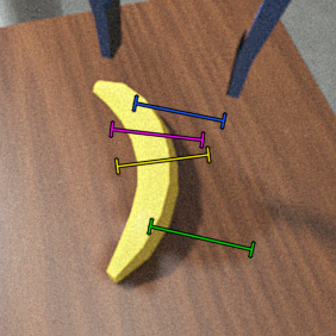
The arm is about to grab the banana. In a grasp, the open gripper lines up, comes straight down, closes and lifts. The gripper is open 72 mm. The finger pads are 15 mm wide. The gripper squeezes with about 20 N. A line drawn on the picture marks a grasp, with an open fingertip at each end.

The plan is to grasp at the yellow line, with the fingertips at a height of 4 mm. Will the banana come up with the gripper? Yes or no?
Yes
